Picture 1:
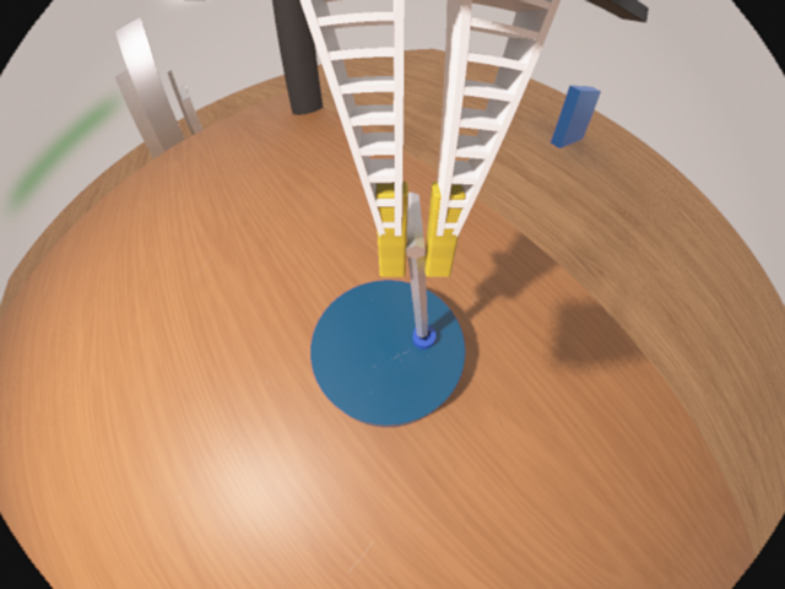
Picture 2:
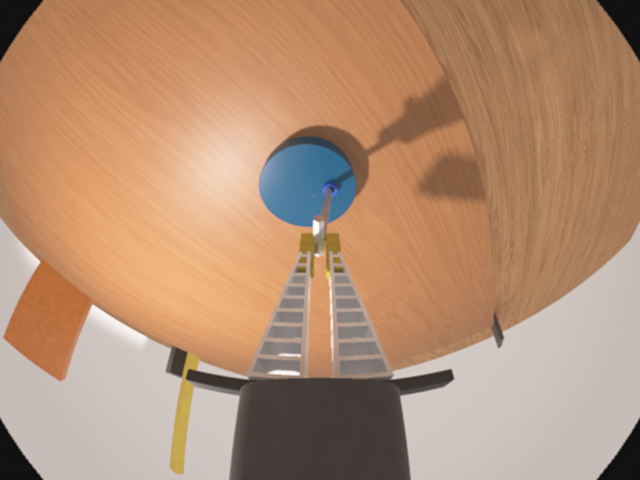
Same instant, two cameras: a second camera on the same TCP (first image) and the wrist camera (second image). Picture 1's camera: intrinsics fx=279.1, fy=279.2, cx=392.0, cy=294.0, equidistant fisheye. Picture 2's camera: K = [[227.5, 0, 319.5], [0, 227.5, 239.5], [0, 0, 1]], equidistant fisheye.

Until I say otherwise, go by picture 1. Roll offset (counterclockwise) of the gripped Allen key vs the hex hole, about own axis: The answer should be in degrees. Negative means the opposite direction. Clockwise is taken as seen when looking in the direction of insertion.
-7

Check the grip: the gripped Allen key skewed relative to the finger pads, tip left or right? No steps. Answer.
Right

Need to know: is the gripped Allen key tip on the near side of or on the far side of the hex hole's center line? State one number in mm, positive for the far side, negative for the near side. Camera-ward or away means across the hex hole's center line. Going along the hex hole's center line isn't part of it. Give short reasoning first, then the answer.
Picture 1: tip at (422, 332), hex hole at (424, 334)
Picture 2: tip at (328, 191), hex hole at (330, 190)
Let g be the gap along the axis, d the offset away from picture 1's camera, and s the offset to the right in picture 1
s ≈ -1.8 mm
In picture 1 it looks 1.0 mm out along the axis: 0.4 g + 0.91 d + 0.01 s = 1.0
In picture 2 it looks 0.1 mm out along the axis: 0.53 g - 0.79 d + 0.29 s = 0.1
Solving: g = 1.7 mm, d = 0.4 mm
Answer: 0.4
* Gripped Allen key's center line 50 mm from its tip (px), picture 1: (418, 286)
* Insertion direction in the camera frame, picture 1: [0.01, 0.52, 0.85]
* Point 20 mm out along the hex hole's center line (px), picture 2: (331, 202)
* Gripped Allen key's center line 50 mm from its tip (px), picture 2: (323, 224)
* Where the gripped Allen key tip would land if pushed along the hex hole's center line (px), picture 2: (328, 190)
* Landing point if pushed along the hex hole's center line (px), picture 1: (421, 333)

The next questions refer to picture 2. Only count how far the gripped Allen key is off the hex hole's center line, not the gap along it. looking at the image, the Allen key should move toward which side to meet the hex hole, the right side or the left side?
the right side
